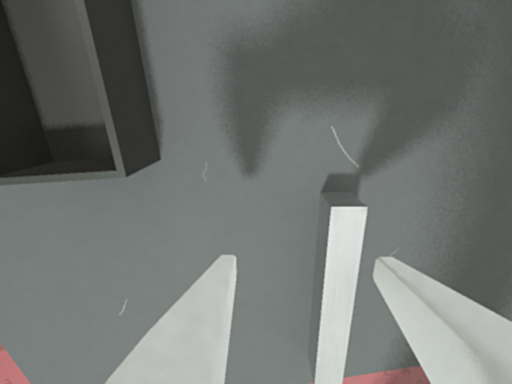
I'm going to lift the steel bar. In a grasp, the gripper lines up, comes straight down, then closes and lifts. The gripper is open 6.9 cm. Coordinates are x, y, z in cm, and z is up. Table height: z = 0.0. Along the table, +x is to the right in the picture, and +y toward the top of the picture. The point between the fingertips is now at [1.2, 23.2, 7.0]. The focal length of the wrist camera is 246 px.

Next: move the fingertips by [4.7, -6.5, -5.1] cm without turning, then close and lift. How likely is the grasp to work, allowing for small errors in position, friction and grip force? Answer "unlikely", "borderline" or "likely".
likely
